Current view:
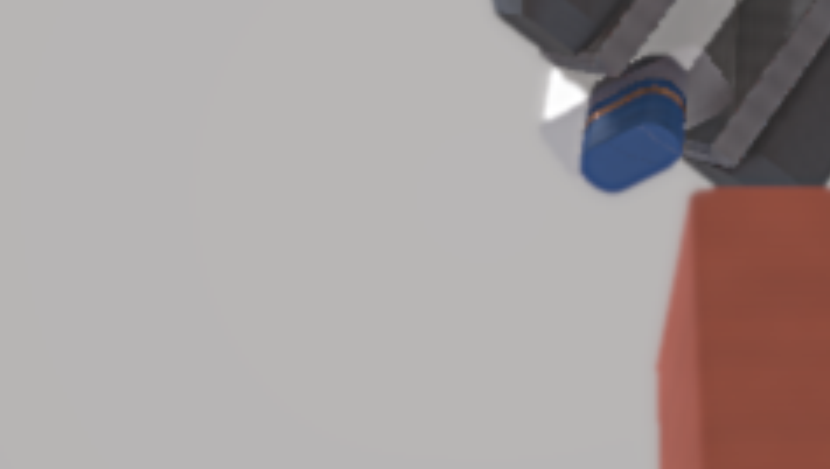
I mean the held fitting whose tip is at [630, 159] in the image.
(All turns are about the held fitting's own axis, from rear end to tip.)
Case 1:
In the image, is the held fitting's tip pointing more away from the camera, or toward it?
toward

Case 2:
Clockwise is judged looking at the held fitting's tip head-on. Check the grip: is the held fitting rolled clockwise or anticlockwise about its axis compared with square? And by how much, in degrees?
clockwise, 16°

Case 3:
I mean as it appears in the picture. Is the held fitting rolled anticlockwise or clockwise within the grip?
clockwise

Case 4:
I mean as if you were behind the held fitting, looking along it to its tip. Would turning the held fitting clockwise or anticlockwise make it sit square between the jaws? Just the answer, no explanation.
clockwise
